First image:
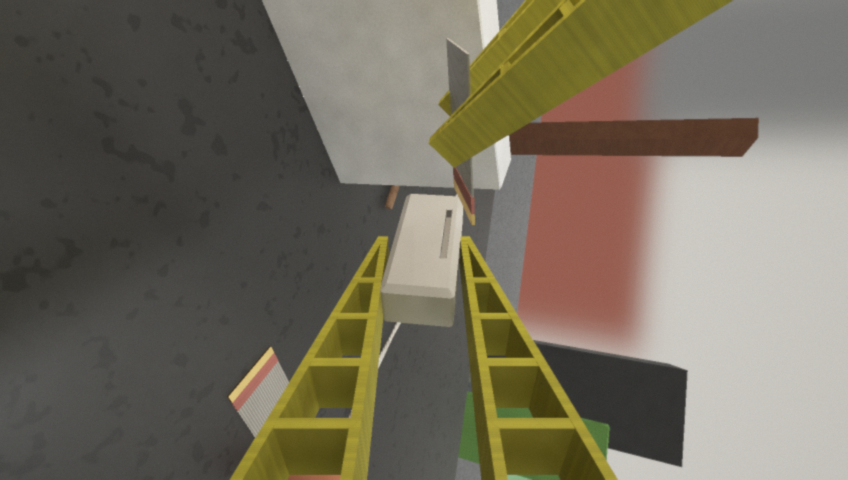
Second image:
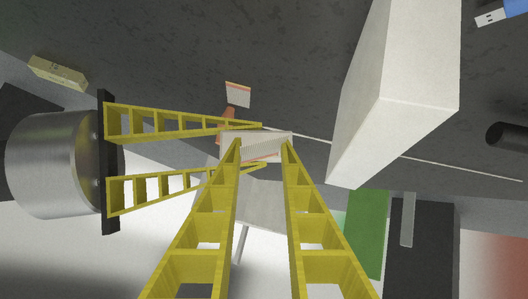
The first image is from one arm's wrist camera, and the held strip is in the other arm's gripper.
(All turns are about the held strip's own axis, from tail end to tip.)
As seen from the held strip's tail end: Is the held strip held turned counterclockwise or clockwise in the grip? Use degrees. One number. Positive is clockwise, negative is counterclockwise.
-16

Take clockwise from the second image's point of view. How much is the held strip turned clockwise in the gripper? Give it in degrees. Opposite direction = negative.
-16

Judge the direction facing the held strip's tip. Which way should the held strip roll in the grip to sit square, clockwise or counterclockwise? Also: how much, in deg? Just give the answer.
16° counterclockwise
